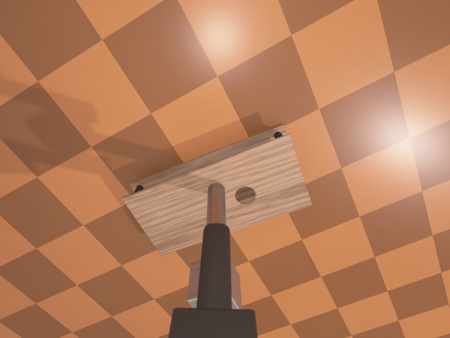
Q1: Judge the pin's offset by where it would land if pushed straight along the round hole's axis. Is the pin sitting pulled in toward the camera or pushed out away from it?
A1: Pulled in toward the camera, 7.7 mm.

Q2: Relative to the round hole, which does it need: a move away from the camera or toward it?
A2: away

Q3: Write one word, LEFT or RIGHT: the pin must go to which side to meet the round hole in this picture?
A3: RIGHT

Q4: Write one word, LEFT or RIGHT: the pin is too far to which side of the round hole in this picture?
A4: LEFT

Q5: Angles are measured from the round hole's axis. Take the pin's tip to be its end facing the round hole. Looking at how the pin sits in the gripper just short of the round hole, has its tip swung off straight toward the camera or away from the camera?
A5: Its tip has swung 4° toward the camera.
